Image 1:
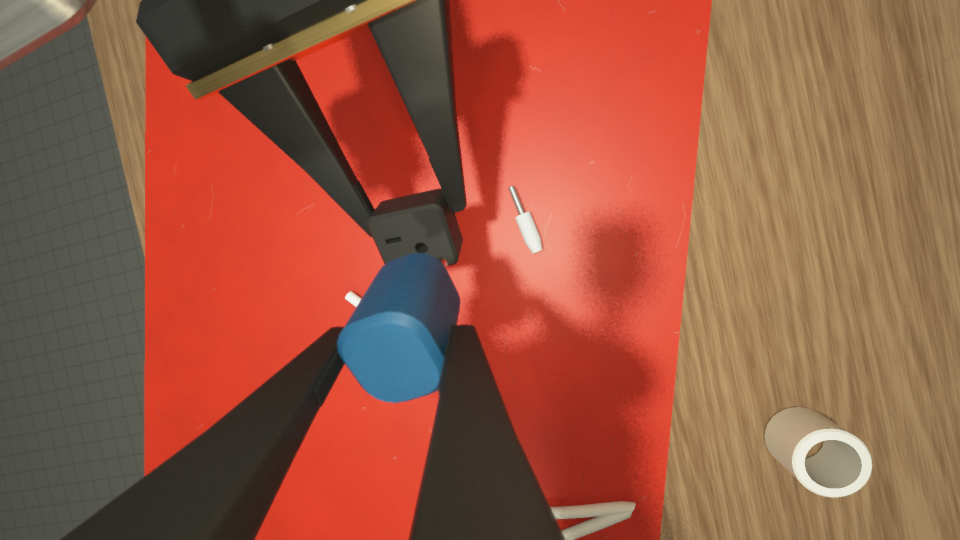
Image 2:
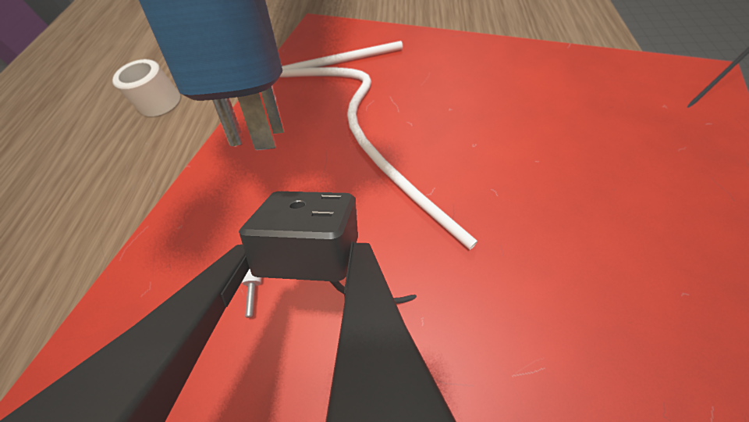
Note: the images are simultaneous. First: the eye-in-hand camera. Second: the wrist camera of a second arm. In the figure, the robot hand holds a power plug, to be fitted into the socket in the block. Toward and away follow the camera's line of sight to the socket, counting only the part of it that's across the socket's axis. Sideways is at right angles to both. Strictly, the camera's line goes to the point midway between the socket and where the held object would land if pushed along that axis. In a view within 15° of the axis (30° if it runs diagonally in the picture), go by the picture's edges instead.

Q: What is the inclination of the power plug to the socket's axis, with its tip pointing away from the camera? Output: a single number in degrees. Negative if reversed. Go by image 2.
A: 3.5
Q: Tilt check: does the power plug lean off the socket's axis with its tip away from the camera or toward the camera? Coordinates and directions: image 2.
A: away
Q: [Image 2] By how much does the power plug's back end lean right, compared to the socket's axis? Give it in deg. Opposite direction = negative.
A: -5.1
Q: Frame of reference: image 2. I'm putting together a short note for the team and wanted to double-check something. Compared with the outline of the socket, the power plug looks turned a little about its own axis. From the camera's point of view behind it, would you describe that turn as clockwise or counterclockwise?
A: Counterclockwise
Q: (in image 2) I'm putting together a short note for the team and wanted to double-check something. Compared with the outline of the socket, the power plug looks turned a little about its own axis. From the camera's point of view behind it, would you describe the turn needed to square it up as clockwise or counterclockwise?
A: Clockwise
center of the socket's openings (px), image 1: (408, 251)
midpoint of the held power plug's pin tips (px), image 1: (427, 268)
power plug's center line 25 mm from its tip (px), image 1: (415, 301)
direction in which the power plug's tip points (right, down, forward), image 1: [0.03, -0.45, 0.89]
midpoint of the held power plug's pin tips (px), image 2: (255, 142)
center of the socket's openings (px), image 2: (312, 204)
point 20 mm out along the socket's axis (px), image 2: (304, 152)
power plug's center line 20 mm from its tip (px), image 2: (233, 77)
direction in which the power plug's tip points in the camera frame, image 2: [0.09, 0.82, 0.57]
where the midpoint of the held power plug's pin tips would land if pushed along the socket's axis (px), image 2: (270, 207)
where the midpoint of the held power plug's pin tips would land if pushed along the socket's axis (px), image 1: (438, 239)
